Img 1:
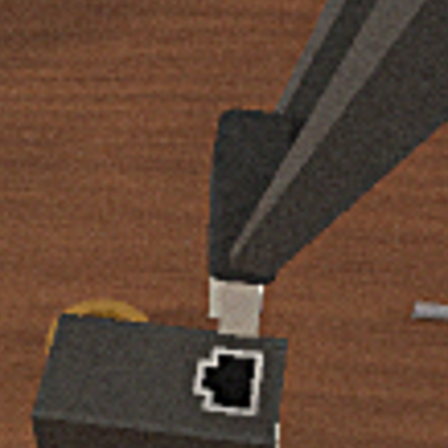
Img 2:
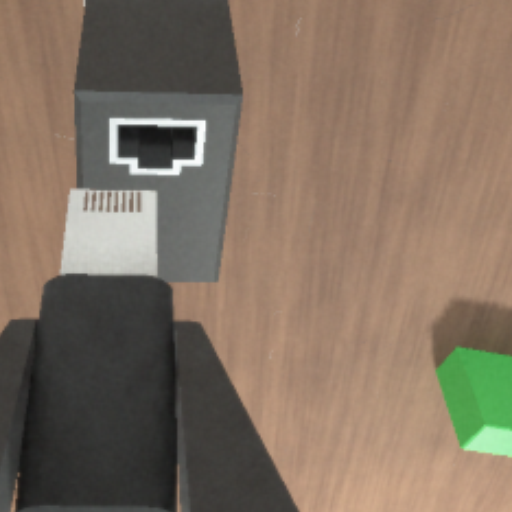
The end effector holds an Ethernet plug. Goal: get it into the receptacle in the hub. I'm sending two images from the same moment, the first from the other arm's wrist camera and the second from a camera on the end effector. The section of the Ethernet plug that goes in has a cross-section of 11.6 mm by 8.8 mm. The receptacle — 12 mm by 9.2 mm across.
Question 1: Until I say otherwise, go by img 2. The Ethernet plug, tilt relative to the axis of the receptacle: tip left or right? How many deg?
0°
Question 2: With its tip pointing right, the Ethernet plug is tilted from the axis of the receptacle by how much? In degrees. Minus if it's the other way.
0
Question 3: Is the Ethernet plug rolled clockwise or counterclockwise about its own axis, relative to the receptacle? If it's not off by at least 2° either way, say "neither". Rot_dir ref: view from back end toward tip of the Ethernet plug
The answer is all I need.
neither
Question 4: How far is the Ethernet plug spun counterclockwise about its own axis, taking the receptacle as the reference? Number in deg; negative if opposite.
0
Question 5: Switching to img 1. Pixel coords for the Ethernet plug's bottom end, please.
(241, 311)
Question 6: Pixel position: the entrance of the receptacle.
(233, 381)
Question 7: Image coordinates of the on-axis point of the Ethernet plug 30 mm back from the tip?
(249, 186)
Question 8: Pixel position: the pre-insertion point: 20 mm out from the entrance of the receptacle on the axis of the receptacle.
(238, 309)
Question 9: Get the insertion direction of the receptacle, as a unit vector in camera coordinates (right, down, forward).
[-0.01, 0.66, 0.76]
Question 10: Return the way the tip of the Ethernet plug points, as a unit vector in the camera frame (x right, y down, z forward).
[-0.01, 0.66, 0.76]
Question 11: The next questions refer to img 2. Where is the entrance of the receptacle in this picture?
(156, 142)
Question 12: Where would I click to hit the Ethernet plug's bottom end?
(113, 205)
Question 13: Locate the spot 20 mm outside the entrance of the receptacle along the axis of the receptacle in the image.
(157, 251)
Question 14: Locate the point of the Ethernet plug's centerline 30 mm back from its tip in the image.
(101, 429)
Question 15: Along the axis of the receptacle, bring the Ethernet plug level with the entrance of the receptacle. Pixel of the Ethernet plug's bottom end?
(116, 140)
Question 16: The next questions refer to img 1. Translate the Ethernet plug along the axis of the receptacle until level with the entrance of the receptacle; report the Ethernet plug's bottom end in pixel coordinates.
(238, 355)
